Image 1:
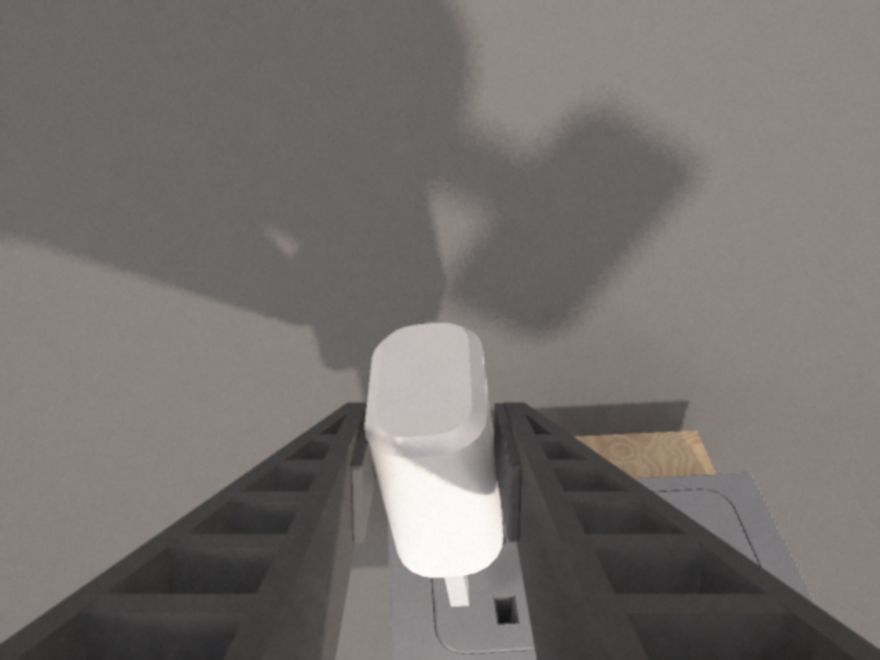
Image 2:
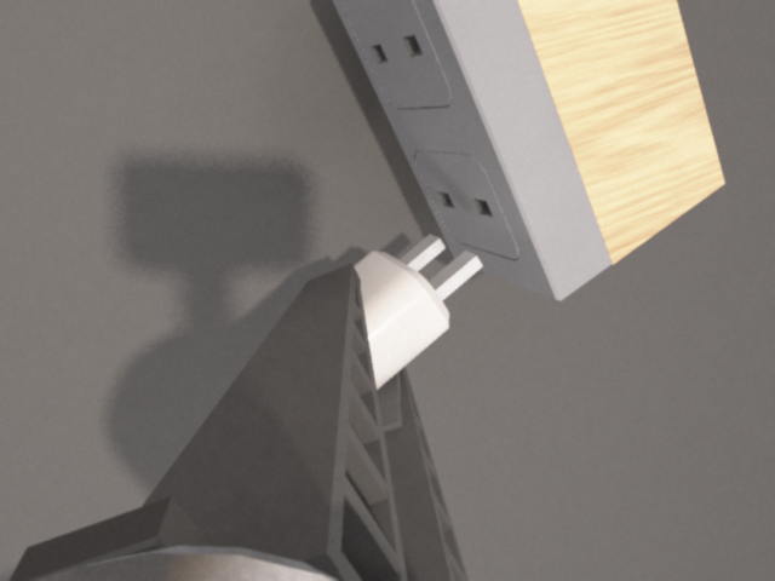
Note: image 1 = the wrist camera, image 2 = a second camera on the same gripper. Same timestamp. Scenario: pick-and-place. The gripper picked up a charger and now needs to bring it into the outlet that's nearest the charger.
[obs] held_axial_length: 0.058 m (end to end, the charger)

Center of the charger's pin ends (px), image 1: (458, 554)
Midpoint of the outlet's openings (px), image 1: (499, 569)
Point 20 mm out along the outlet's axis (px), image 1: (504, 519)
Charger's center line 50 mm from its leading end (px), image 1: (429, 403)
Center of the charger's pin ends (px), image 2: (455, 248)
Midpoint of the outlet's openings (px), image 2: (463, 203)
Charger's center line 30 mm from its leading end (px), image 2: (380, 312)
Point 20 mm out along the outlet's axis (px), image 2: (409, 238)
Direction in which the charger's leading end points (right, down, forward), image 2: [0.76, -0.64, 0.13]
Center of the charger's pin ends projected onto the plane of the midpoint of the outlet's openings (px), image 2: (477, 233)
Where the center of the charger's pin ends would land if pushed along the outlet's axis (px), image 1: (458, 574)
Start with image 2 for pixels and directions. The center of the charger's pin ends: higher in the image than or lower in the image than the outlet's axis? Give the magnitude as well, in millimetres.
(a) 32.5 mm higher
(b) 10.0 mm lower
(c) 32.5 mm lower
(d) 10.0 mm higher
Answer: b
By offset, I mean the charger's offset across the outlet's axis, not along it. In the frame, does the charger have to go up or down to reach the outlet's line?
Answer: It has to go up in the frame.
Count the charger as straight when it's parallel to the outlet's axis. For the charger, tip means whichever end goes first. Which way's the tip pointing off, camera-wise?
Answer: Toward the camera.
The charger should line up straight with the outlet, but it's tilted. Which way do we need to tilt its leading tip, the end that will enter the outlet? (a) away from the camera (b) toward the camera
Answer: a
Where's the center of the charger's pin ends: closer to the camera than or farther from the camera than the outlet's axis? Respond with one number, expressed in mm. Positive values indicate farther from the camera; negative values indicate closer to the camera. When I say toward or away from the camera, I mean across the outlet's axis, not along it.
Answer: 3.3
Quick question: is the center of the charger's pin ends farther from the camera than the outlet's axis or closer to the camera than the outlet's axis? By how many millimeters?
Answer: Farther, 3.3 mm
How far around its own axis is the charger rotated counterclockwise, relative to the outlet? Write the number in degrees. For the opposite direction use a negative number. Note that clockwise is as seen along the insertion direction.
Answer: -4
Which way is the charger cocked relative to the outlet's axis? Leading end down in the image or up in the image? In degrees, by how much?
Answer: Up, 6°
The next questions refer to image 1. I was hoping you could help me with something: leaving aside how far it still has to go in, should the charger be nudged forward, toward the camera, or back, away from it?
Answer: back
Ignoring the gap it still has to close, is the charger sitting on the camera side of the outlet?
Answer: Yes
